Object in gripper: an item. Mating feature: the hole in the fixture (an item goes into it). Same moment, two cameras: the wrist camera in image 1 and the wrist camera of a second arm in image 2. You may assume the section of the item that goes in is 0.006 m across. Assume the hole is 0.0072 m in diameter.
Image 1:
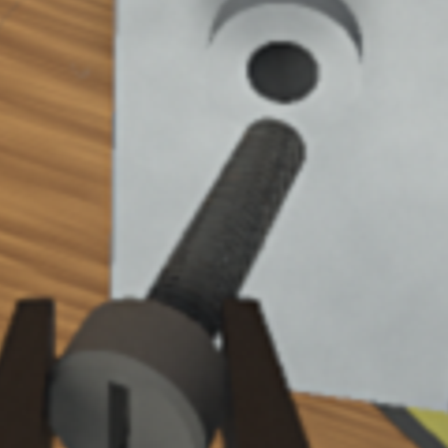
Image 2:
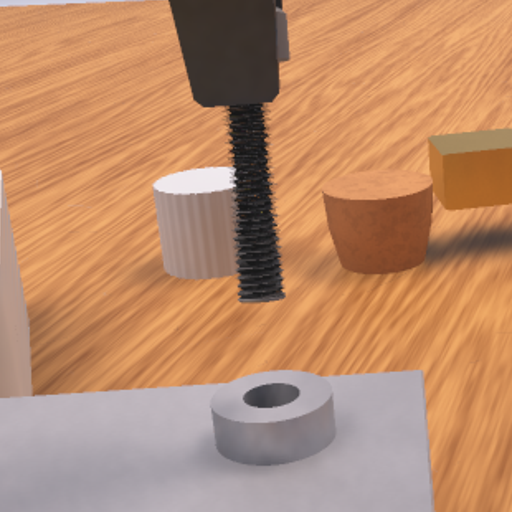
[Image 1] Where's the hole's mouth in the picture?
(282, 72)

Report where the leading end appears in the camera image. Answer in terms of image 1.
(275, 145)

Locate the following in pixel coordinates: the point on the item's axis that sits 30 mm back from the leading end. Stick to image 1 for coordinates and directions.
(145, 381)

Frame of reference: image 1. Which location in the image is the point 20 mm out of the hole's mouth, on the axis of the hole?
(269, 196)

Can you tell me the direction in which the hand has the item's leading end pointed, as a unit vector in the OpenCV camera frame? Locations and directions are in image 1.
[0.39, -0.37, 0.85]

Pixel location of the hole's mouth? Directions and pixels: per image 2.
(271, 395)

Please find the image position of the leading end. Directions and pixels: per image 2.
(262, 299)

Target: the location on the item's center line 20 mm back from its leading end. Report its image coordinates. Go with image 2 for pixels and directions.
(248, 134)

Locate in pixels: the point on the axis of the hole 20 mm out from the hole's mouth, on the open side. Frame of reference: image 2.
(254, 243)

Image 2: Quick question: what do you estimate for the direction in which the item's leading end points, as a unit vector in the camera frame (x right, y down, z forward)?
[0.07, 0.99, 0.11]

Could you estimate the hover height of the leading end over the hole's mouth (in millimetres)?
12.8 mm

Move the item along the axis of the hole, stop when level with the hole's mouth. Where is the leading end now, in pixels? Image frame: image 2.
(272, 395)

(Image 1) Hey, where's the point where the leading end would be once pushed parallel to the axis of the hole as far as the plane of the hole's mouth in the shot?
(282, 71)

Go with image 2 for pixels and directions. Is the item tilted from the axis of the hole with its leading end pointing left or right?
left

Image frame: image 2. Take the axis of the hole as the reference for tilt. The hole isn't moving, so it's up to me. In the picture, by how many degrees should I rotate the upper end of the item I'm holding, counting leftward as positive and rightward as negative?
1.7°

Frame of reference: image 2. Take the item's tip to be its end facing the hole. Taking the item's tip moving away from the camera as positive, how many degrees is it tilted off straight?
-13.3°

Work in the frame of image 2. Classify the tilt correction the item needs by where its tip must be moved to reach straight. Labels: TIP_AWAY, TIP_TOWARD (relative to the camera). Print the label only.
TIP_AWAY
